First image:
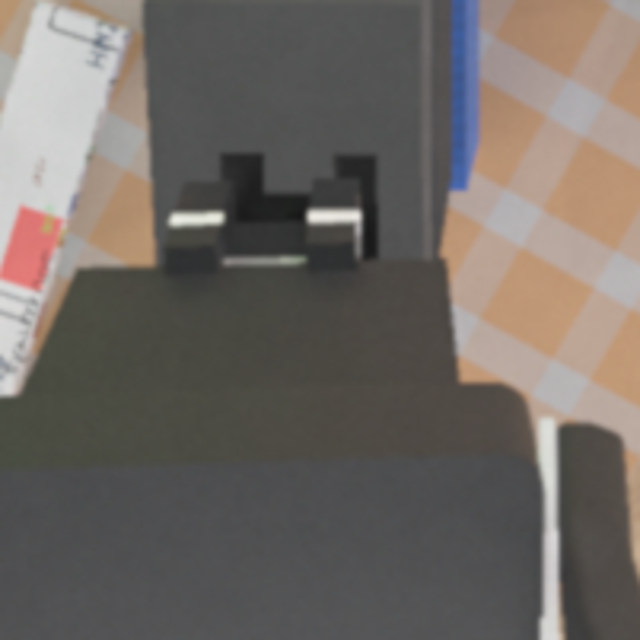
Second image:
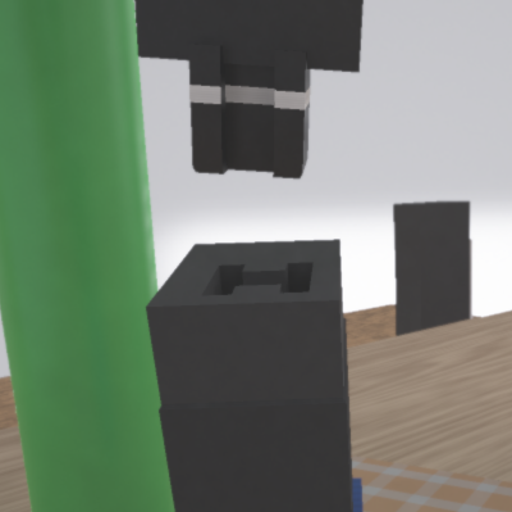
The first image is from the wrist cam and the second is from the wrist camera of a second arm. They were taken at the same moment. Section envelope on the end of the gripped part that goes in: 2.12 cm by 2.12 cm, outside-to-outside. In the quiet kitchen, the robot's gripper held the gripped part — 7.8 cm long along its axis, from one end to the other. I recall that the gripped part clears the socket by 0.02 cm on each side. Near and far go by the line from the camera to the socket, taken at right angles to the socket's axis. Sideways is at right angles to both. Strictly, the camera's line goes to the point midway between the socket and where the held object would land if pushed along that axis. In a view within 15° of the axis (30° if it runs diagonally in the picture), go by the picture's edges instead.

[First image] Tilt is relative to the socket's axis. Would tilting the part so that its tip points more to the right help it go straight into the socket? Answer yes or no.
yes
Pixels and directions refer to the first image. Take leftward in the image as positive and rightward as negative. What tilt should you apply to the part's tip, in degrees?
-5°
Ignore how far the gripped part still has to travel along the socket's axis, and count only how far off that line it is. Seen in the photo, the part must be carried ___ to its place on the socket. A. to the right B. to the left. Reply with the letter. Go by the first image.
A
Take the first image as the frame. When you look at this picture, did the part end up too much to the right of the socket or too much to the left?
left
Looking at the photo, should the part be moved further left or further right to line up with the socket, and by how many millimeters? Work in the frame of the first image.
Further right, 2 mm
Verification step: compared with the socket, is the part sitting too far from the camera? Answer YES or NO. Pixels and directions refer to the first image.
NO
